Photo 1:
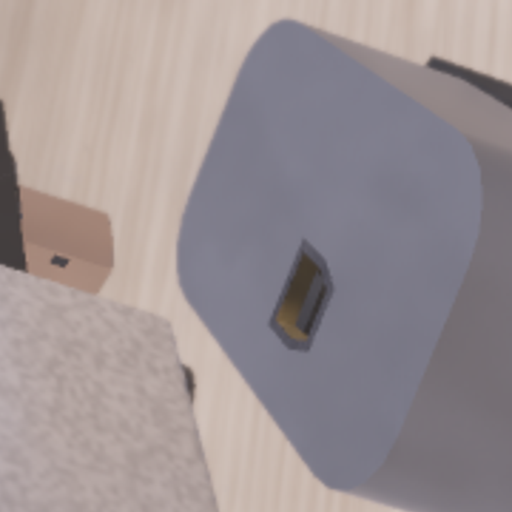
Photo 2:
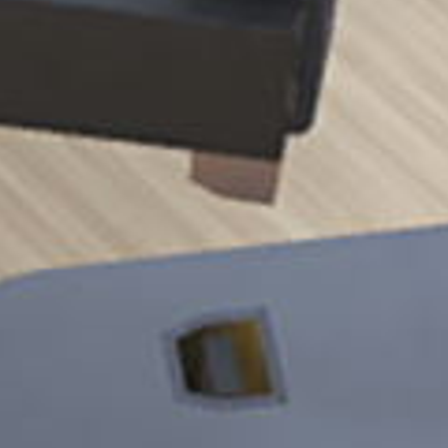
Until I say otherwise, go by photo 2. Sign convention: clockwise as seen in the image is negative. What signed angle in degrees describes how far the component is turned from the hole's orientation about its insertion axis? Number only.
-20
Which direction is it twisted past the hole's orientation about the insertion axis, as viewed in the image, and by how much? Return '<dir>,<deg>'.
clockwise,20
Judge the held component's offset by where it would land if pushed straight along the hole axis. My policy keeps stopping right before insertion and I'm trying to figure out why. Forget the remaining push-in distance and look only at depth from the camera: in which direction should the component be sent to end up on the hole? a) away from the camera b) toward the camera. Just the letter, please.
b
